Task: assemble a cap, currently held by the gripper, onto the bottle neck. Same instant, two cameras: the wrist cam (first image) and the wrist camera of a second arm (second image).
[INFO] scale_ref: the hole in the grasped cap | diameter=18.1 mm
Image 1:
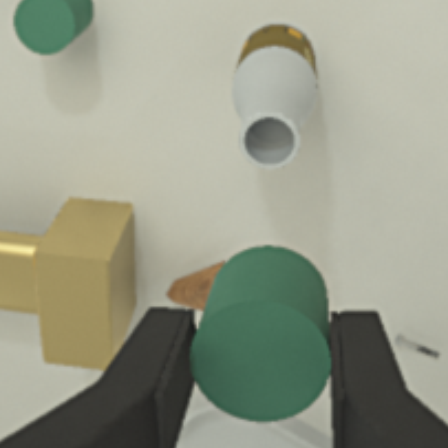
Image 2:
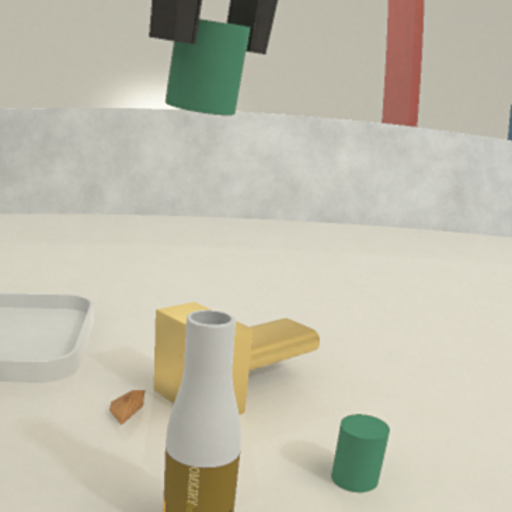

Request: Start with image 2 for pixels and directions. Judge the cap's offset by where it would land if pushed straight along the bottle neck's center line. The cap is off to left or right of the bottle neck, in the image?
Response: Left
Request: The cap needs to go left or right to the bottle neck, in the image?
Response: Right
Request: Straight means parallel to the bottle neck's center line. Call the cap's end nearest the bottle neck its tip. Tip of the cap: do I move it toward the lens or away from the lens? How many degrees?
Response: Toward the lens, 6.1°
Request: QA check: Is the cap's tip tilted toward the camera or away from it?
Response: The tip is tilted 6.1° away from the camera.
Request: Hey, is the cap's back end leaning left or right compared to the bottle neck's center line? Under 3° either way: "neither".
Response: Right
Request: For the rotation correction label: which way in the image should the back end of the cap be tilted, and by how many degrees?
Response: Left, 7.1°
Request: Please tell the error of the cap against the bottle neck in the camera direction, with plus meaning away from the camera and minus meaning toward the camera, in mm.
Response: +4 mm
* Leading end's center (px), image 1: (269, 299)
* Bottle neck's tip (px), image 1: (269, 141)
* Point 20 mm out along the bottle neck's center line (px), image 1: (266, 170)
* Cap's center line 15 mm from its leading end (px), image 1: (264, 331)
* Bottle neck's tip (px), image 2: (211, 317)
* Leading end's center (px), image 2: (199, 108)
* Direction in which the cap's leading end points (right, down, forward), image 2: [-0.14, 0.87, 0.47]
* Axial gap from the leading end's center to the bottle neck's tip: 67 mm
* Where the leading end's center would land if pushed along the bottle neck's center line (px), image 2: (191, 312)
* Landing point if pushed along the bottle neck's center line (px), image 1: (277, 167)
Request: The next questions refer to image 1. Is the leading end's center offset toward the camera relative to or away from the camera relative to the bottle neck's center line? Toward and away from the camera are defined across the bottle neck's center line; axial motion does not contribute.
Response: Away
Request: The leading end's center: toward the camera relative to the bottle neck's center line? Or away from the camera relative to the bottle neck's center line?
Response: Away
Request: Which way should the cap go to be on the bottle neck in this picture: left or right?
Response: left
